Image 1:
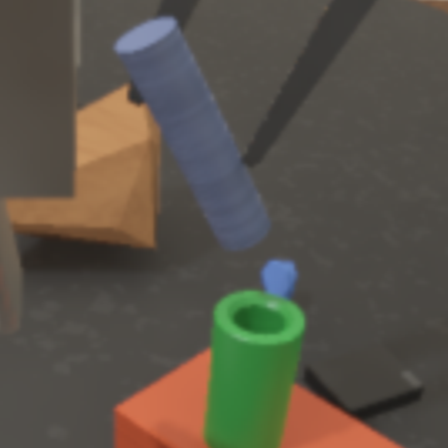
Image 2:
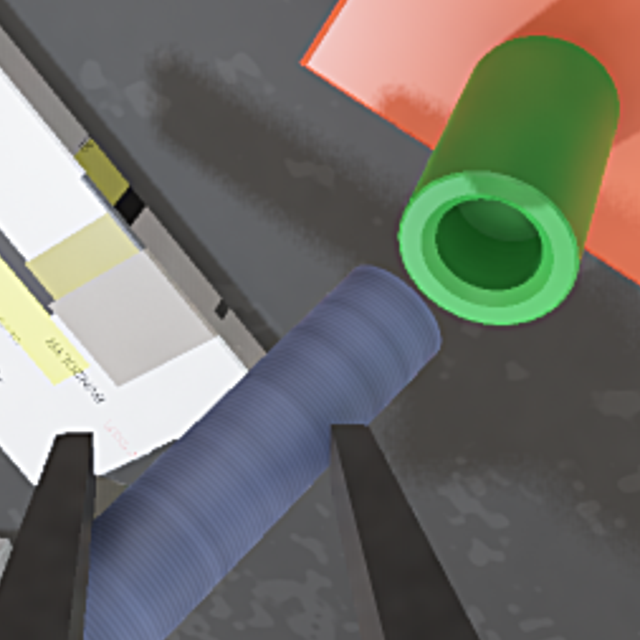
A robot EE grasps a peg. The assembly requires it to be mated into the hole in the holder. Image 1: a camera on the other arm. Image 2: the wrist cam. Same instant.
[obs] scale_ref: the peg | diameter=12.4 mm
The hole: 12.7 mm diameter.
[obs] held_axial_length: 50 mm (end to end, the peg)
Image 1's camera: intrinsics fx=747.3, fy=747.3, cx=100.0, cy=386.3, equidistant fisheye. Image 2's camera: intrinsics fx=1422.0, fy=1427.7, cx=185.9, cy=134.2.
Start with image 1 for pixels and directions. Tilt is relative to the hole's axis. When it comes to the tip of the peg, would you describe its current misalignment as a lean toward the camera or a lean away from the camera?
Away

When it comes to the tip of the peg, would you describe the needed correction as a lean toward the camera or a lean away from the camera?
Toward

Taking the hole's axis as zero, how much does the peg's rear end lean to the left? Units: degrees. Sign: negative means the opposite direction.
25

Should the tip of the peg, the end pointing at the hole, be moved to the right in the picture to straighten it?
No

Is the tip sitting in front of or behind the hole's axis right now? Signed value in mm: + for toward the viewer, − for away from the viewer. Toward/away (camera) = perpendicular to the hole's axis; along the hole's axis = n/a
-4

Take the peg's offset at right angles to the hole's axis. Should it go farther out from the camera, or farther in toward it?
Farther in toward the camera, 4 mm.
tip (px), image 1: [244, 230]
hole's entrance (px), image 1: [260, 315]
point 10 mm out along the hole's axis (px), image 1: [265, 278]
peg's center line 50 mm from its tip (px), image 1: [146, 36]
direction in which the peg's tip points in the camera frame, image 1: [0.46, 0.61, 0.64]
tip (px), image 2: [393, 311]
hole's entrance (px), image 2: [486, 251]
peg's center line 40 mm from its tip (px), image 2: [130, 576]
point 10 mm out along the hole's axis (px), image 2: [468, 299]
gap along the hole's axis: 19 mm
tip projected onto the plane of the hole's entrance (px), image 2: [434, 219]
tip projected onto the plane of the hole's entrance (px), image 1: [236, 302]

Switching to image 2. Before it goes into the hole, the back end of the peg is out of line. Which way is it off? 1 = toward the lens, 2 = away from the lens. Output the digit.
2

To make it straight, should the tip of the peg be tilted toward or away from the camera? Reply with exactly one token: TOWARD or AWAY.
AWAY
